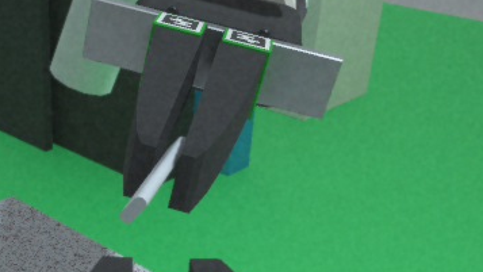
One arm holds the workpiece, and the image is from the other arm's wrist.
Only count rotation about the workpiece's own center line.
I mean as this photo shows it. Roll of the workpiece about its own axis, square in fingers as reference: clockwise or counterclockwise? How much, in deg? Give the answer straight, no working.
Clockwise, 28°
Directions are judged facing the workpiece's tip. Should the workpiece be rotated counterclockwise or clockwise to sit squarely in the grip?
Counterclockwise
